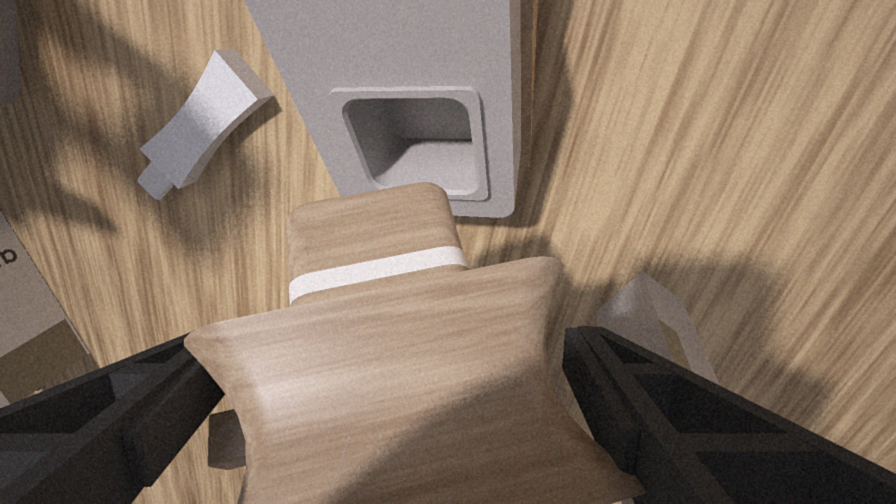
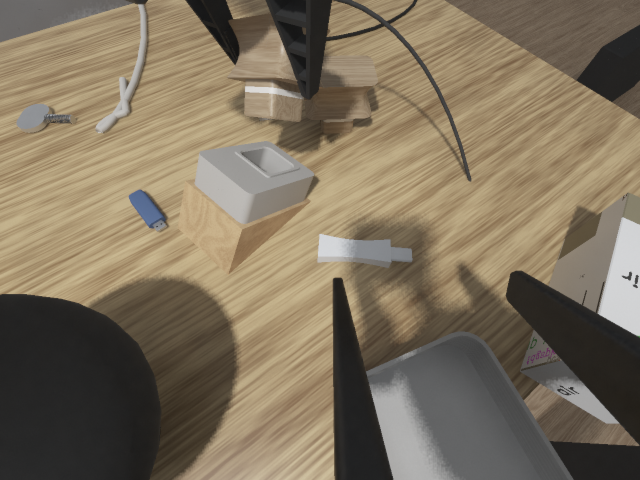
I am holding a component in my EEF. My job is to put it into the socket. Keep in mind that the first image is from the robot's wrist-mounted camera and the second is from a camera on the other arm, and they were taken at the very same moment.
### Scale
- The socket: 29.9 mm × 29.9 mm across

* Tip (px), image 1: (374, 234)
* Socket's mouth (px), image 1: (414, 151)
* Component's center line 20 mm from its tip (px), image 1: (391, 325)
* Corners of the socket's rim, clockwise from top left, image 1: (340, 102), (466, 101), (477, 193), (374, 189)
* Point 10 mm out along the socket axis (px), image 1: (405, 180)
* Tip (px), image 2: (272, 119)
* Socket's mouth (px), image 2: (268, 159)
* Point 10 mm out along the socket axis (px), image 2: (271, 147)
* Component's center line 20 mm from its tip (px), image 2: (275, 86)
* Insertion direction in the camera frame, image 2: [-0.35, 0.74, 0.58]
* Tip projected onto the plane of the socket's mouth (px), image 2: (261, 160)
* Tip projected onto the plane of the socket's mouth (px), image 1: (409, 129)
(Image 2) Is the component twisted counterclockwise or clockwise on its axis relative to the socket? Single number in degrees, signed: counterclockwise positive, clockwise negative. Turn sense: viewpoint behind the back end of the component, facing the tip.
-8
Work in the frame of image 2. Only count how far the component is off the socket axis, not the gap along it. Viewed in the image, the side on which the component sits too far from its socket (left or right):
Left
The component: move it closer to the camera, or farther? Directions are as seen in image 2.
Farther
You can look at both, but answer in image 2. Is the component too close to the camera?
Yes.
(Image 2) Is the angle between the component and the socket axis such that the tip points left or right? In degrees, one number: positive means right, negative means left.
13
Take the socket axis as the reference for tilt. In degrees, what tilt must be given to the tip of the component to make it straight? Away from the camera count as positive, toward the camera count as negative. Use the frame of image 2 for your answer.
+20°
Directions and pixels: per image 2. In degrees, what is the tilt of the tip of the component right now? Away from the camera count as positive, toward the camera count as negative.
-20°
